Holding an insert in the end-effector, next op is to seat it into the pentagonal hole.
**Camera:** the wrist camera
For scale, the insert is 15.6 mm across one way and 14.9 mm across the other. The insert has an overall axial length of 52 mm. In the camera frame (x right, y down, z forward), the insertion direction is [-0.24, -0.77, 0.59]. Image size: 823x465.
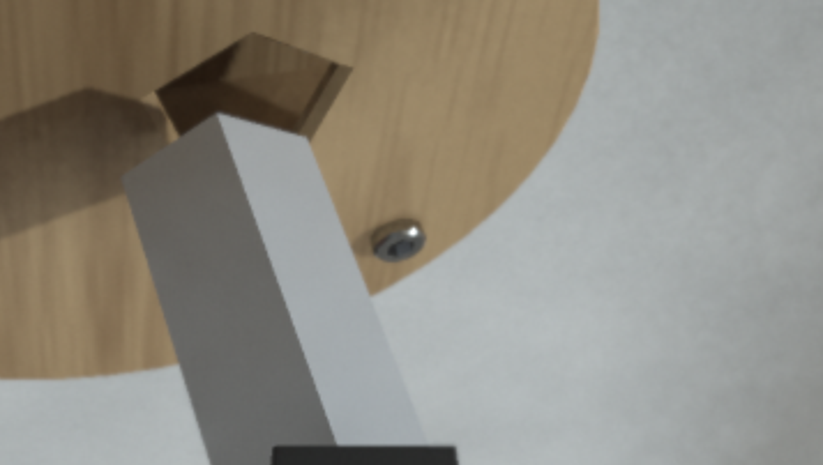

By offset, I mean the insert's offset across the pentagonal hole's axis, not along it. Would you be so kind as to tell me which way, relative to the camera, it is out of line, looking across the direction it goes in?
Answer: Toward the camera
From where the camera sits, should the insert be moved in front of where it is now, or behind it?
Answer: behind
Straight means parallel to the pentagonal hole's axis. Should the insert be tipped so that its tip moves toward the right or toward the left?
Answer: Its tip should move toward the right.
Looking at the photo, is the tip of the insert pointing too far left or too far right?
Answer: It's pointing too far left.
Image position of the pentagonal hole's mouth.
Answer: [247, 105]
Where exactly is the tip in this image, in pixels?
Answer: [214, 175]
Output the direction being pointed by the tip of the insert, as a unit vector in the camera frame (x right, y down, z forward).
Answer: [-0.30, -0.75, 0.59]
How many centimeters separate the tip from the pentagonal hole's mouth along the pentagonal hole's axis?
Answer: 0.70 cm
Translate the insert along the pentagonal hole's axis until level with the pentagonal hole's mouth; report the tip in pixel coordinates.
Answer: [196, 109]
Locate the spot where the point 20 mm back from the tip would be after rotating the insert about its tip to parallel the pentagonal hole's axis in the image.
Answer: [269, 386]
